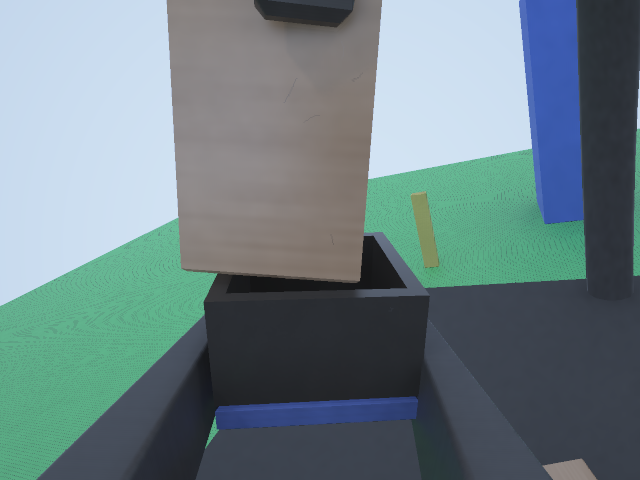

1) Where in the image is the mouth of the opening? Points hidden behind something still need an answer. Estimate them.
(314,258)
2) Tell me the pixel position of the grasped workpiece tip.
(284,252)
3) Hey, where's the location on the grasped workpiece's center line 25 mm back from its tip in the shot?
(286,150)
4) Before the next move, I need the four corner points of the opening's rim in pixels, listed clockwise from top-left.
(247,237), (373,235), (407,288), (225,293)
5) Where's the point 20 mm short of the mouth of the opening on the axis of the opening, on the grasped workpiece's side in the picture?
(313,179)
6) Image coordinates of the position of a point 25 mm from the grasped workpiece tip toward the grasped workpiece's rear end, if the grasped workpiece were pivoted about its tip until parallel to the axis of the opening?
(281,150)
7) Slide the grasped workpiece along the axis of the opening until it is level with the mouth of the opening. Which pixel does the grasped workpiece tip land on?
(284,258)
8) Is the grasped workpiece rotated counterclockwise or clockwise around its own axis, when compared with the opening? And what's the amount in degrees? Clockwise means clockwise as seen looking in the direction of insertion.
8.0 degrees clockwise
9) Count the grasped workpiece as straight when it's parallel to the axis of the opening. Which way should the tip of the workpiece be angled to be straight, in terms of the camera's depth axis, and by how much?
Away from the camera, 2.3°
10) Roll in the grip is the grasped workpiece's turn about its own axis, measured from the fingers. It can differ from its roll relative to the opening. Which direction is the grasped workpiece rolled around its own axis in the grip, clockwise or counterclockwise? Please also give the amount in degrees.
14.4 degrees clockwise
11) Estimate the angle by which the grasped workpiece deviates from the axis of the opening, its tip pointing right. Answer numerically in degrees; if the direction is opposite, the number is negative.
-2.8
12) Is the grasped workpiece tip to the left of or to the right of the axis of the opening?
left
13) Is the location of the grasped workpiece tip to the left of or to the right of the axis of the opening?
left
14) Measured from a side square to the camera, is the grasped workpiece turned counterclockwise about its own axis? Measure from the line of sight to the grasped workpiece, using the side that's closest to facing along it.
no
